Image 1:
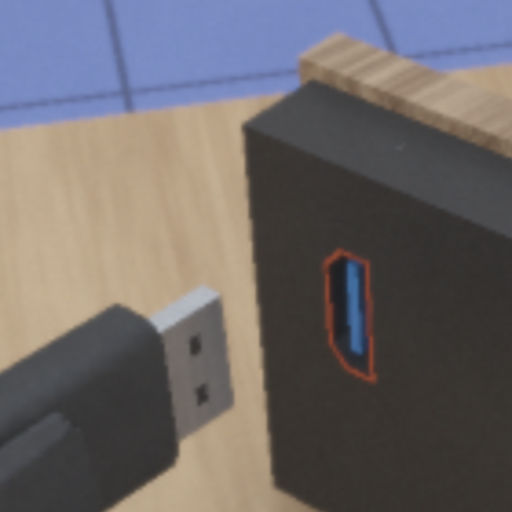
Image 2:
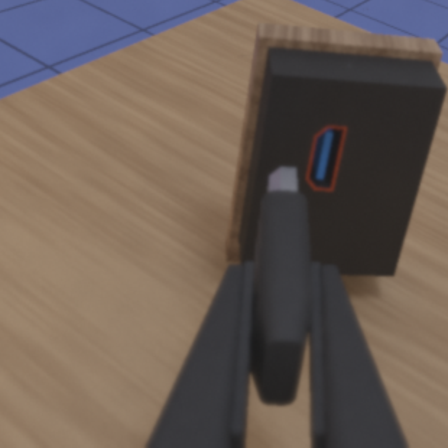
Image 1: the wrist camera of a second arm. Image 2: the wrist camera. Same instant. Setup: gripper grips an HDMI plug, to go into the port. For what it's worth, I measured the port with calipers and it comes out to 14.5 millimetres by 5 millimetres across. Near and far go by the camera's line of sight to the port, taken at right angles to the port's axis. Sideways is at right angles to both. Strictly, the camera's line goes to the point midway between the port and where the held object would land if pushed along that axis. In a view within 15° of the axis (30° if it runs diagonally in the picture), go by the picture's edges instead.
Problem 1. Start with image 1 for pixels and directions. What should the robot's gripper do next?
Swing the HDMI plug's back end 3° toward the bottom of the picture and 3° to the near side, pivoting on its tip. Turn it 2° clockwise, as seen from its back end. Shift the HDMI plug 5.8 mm toward the bottom of the picture and 7.9 mm to the near side. Then slide it straight in.
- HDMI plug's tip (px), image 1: (214, 341)
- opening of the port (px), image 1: (349, 313)
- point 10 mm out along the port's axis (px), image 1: (284, 362)
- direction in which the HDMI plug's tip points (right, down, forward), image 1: [0.64, -0.44, 0.63]
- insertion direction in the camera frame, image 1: [0.58, -0.46, 0.67]
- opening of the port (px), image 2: (325, 158)
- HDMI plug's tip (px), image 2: (279, 197)
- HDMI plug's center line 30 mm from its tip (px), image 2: (280, 334)
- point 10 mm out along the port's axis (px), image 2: (332, 191)
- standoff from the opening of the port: 9.9 mm
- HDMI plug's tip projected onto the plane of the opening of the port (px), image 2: (275, 163)
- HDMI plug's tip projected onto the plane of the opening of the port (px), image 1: (279, 294)
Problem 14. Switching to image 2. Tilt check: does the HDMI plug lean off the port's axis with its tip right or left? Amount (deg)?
right, 4°
